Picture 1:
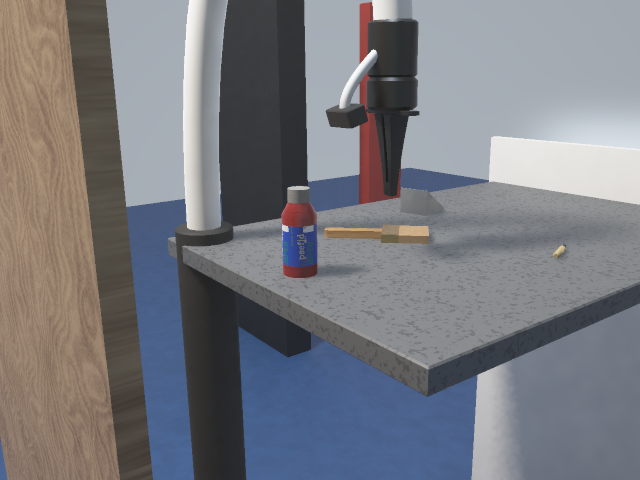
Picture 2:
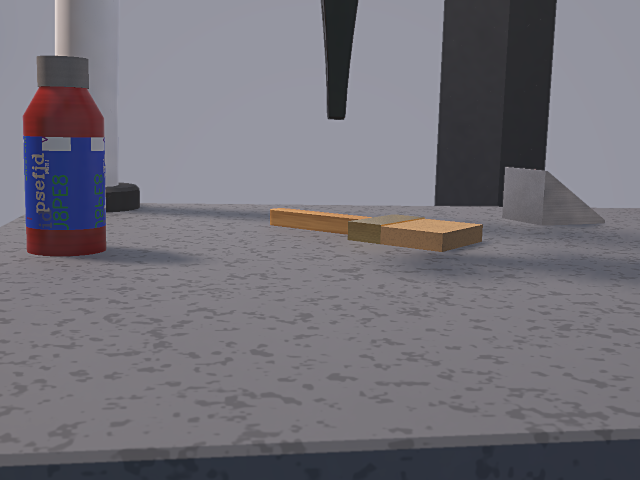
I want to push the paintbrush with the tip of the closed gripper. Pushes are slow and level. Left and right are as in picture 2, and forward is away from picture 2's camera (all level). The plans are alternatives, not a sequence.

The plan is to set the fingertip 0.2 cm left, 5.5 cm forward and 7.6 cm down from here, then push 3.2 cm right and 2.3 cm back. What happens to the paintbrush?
It slides, and turns counterclockwise by about 20° (seen from above).

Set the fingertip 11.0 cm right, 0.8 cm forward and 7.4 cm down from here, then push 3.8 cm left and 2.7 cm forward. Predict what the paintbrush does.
It slides along with almost no turn.

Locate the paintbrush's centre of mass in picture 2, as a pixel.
(382, 228)

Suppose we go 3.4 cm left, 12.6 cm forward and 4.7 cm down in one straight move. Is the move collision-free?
Yes

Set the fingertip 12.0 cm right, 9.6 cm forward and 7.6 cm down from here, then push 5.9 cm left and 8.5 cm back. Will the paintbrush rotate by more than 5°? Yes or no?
Yes

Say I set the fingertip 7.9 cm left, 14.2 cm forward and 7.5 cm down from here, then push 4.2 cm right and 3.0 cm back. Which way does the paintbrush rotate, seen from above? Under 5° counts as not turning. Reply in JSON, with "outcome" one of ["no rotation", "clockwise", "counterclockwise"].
{"outcome": "no rotation"}

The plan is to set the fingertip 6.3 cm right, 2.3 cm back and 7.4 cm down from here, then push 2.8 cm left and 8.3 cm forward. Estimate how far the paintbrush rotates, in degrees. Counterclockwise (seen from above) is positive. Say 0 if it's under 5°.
15

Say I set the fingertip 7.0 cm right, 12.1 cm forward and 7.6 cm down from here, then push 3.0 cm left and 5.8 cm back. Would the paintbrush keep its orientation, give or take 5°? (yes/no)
yes

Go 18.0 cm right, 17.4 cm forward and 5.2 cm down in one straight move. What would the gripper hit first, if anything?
The steel wedge

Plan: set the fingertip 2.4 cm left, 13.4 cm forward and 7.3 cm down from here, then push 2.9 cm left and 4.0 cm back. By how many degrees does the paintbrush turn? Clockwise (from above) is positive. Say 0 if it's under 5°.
-21

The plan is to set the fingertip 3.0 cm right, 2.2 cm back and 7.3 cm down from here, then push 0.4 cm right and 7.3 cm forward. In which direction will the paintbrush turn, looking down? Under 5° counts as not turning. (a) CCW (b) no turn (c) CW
b

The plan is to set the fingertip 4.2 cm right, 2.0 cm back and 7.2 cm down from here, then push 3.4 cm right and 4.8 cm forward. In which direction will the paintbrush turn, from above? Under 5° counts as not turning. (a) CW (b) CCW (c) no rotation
b

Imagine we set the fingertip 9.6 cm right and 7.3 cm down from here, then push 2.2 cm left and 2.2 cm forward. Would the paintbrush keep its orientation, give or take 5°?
Yes.

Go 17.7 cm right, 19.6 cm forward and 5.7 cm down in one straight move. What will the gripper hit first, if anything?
The steel wedge

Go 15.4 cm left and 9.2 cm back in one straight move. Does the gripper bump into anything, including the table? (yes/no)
no
